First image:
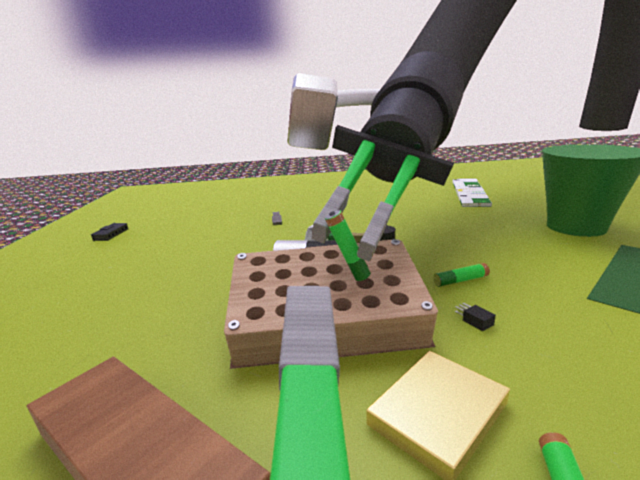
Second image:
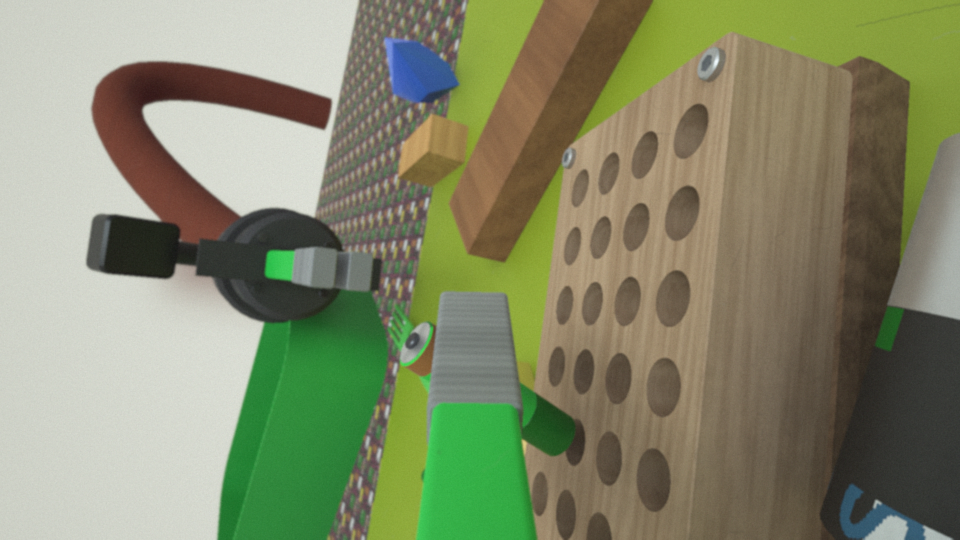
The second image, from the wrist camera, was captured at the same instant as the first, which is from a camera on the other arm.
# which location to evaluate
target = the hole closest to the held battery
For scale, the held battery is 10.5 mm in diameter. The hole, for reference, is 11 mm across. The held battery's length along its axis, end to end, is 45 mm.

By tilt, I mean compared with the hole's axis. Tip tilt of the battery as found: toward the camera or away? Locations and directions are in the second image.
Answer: As found, the tip is tilted 18° away from the camera.
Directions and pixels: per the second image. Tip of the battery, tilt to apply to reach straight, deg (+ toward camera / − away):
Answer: 18°
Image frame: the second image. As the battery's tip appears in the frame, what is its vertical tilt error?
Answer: Tip tilted down
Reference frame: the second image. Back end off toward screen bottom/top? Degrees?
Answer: Toward screen top, 20°
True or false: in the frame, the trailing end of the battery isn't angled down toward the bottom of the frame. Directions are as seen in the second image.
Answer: True
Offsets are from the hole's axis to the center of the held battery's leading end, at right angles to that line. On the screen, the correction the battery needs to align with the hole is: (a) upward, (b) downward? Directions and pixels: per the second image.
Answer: (b) downward
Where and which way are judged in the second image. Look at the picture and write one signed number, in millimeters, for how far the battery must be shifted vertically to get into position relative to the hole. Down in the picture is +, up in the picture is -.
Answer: +1 mm
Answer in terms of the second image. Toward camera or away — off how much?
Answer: 1 mm toward the camera.
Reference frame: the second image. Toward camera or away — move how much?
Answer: 1 mm away from the camera.
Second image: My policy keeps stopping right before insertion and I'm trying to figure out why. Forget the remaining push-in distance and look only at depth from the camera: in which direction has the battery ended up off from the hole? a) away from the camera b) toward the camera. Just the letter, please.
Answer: b
